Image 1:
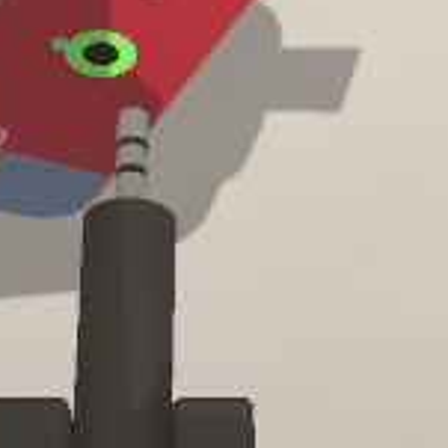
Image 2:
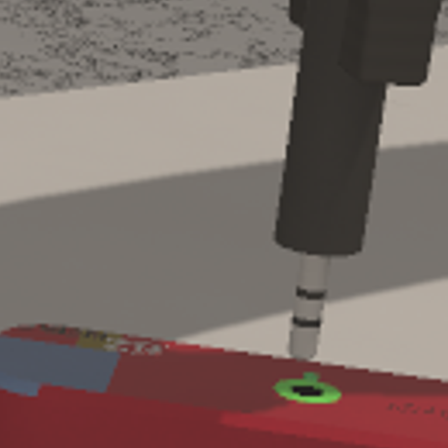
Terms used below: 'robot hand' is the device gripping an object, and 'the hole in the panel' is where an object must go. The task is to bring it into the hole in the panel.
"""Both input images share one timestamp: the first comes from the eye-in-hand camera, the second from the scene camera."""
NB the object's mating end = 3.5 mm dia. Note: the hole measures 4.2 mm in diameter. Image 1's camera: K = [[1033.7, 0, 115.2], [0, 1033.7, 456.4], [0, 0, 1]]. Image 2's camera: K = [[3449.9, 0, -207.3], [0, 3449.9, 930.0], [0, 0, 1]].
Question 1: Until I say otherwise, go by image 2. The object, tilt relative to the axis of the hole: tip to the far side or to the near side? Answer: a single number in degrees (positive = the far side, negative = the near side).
-1
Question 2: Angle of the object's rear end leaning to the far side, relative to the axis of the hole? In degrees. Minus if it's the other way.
+1
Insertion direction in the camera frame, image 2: [-0.08, 0.87, 0.48]
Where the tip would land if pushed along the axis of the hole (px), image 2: (294, 402)
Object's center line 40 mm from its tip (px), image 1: (121, 443)
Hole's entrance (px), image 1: (100, 54)
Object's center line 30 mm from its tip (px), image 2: (337, 108)
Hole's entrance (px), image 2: (307, 391)
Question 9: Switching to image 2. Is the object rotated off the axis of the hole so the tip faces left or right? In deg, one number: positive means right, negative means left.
0
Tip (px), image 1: (133, 113)
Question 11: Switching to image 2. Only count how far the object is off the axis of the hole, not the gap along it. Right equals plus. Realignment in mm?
1.4 mm
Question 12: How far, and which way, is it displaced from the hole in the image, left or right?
1.4 mm left
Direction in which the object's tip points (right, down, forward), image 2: [-0.07, 0.88, 0.47]
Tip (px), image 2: (301, 357)
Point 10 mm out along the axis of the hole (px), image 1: (99, 130)
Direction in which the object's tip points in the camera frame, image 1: [0.04, -0.96, 0.28]
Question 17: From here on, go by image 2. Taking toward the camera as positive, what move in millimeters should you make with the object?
-4.7 mm
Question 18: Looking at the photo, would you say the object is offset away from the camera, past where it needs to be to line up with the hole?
No
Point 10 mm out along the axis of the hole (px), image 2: (319, 312)
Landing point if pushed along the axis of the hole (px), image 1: (134, 70)
